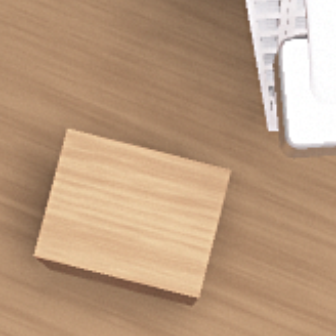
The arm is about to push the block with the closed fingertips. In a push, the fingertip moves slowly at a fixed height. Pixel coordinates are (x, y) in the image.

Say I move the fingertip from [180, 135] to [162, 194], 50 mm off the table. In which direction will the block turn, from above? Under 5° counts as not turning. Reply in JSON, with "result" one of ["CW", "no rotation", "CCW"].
{"result": "CW"}
